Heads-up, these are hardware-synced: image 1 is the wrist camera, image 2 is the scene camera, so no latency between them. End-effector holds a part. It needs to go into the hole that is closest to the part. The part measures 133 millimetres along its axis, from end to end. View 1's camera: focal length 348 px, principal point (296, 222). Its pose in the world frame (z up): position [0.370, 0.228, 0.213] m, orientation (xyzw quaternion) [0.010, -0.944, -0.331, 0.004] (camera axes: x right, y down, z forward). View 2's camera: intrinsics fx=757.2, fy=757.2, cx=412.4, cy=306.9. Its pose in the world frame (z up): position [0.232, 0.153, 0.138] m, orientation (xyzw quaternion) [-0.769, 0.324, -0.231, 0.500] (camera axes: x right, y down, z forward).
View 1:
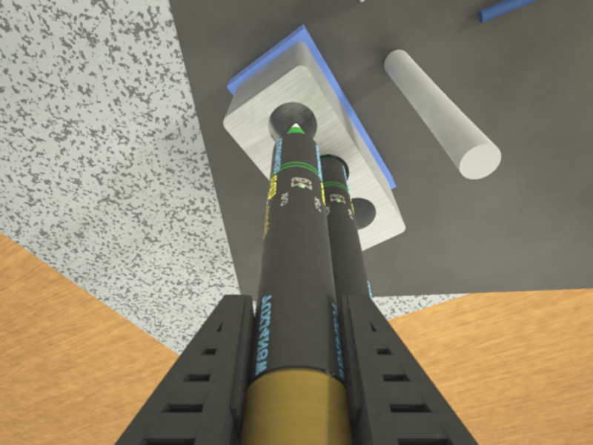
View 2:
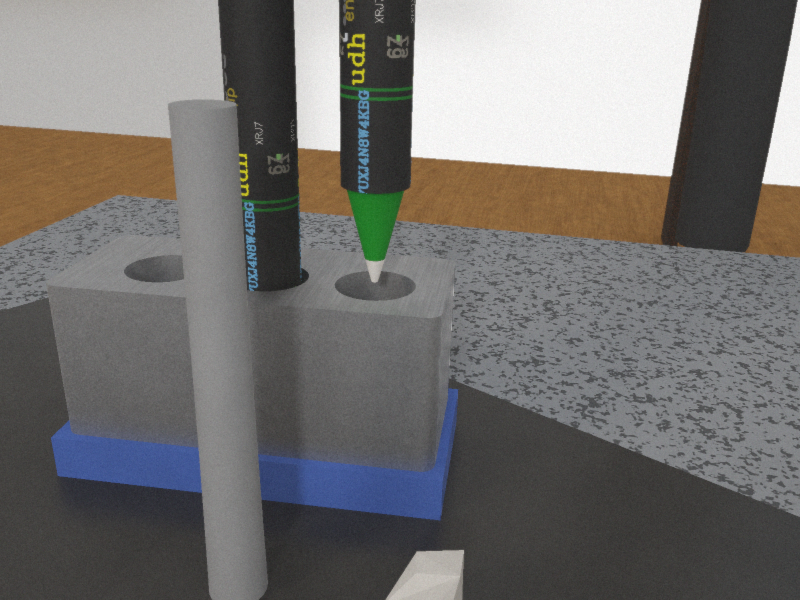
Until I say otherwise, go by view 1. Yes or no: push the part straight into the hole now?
Yes. It's lined up and straight, so guide it straight in.
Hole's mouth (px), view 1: (292, 126)
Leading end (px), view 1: (295, 125)
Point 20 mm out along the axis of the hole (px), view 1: (292, 146)
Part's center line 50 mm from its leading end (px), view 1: (295, 185)
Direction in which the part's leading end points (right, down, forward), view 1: [0.00, -0.63, 0.78]
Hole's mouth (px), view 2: (375, 285)
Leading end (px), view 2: (374, 281)
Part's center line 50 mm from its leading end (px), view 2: (376, 95)
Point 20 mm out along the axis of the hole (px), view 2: (376, 216)
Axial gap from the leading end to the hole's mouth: 1.9 mm
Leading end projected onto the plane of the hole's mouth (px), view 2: (374, 287)
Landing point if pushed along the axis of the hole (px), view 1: (295, 124)
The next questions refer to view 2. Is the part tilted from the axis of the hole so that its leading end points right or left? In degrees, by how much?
0 deg
